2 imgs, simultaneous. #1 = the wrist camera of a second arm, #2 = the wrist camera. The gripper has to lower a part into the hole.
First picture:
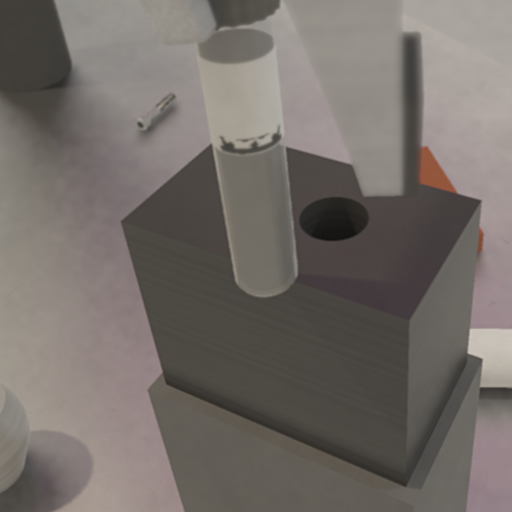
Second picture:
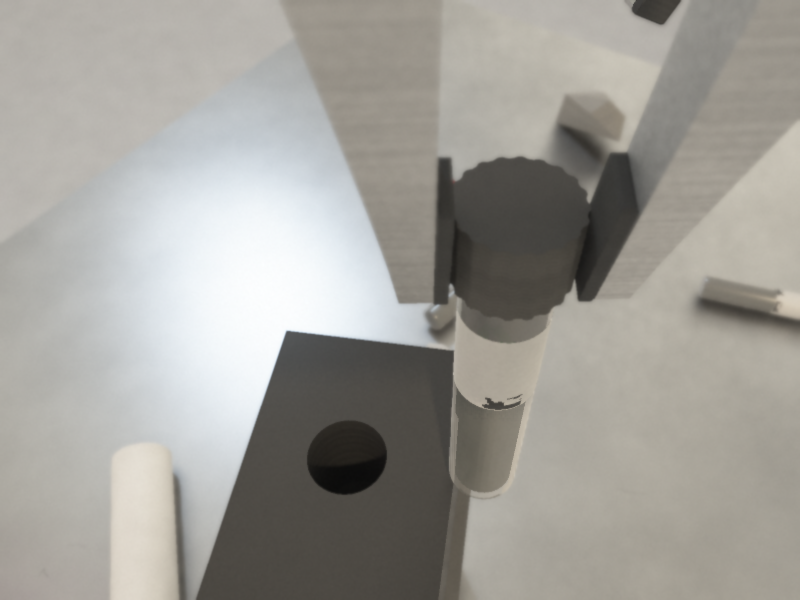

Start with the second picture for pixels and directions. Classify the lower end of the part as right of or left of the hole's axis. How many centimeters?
right, 2.6 cm
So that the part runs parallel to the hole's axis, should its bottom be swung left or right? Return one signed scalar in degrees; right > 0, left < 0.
0
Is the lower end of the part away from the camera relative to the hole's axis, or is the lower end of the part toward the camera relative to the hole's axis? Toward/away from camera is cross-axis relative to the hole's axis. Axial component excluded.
toward
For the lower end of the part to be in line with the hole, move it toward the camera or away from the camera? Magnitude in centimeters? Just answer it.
away, 0.6 cm
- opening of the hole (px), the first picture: (334, 218)
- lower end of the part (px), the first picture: (267, 276)
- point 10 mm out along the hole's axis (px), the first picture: (332, 183)
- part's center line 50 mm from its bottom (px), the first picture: (236, 49)
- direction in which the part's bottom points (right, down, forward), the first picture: [0.01, 0.79, 0.61]
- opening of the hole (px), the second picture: (346, 456)
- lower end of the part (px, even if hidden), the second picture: (481, 469)
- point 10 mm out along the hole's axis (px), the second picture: (341, 432)
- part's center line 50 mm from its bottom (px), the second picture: (504, 307)
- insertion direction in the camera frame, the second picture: [0.03, 0.62, 0.79]
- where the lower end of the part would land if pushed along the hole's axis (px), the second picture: (480, 479)
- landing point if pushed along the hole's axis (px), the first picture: (269, 292)
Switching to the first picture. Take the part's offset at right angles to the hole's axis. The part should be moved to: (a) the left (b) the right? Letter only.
b
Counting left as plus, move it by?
-15 mm
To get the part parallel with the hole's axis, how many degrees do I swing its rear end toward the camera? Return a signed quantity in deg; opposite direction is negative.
0
